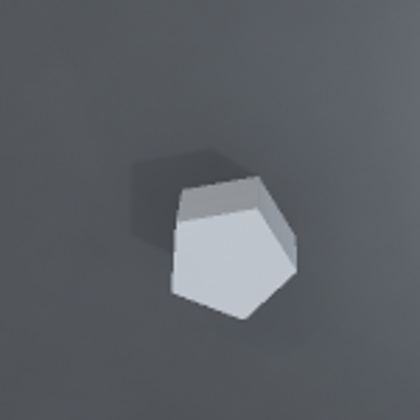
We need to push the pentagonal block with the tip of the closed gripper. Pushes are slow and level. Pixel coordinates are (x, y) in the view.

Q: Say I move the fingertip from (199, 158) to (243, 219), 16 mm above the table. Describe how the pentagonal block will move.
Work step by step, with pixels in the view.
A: In the view, it goes mostly down.
The center of mass is at (230, 246). Projected to the push's height, it's at (230, 254).
The push's line passes right of the center of mass.
Pushing down, right of the center of mass, turns it clockwise.
Answer: It slides, and turns clockwise by about 20° (seen from above).
